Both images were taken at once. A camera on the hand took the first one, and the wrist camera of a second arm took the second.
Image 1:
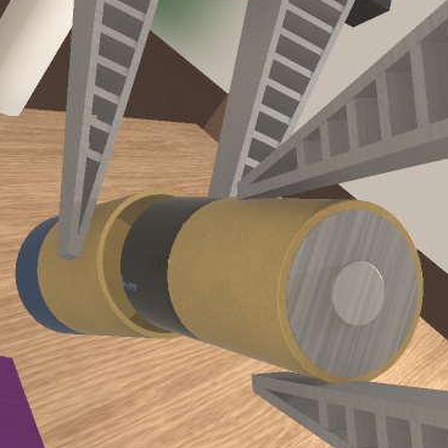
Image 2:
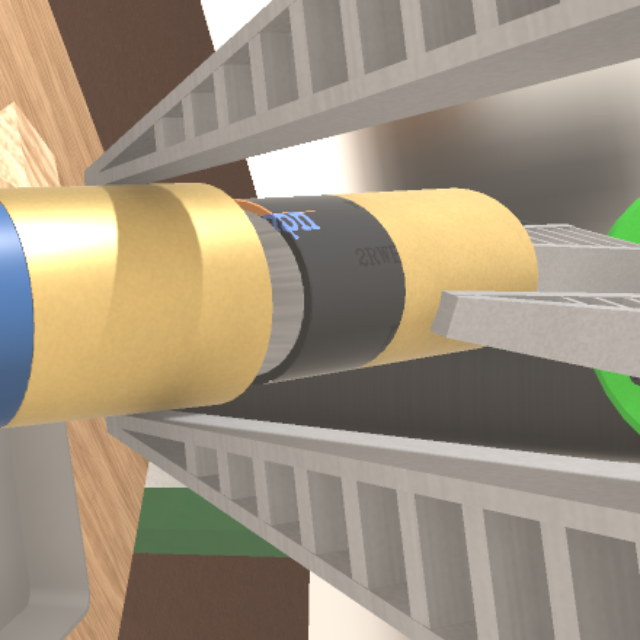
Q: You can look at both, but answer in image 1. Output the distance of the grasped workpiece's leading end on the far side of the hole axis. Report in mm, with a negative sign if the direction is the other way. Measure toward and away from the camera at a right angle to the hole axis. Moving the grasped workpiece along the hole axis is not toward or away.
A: -0.6
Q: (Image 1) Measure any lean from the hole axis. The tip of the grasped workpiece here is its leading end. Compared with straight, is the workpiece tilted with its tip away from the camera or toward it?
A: It's tilted with its tip away from the camera.
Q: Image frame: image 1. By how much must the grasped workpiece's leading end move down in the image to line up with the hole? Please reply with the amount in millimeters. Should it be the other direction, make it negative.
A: -0.5
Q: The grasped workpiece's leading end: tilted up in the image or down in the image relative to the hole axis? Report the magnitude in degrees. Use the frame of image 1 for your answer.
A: 8° up
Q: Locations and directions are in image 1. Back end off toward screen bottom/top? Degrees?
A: Toward screen bottom, 8°
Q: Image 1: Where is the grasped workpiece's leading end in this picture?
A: x=179, y=263
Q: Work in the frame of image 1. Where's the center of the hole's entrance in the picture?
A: x=164, y=263
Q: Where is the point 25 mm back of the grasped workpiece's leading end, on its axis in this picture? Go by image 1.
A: x=237, y=273
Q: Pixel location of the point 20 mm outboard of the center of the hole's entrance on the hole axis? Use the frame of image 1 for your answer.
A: x=208, y=257
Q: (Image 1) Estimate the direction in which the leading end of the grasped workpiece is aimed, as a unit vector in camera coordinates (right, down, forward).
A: [-0.39, -0.02, 0.92]
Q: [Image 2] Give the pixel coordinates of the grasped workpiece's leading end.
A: x=234, y=292
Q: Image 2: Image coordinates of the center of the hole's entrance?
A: x=197, y=293
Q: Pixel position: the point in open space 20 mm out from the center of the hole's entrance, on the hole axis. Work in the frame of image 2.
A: x=292, y=286
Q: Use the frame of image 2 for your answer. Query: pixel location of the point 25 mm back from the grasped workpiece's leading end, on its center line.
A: x=332, y=281
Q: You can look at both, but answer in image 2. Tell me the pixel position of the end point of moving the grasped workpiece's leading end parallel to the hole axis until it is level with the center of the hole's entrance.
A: x=195, y=295
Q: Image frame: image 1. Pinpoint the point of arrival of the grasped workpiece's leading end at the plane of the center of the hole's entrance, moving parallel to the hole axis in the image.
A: x=163, y=265
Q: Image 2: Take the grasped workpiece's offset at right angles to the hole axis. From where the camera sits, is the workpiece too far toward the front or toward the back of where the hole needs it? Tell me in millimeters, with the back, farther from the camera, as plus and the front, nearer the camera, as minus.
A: +0.7 mm
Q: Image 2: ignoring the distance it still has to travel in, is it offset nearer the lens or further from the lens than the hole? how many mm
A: further from the lens, 0.7 mm
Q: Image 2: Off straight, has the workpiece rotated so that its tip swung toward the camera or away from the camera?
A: Toward the camera
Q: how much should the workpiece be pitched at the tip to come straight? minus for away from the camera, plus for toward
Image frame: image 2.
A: -8°
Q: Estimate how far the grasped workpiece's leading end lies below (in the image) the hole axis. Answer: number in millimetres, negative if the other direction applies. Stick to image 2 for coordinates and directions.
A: 0.3
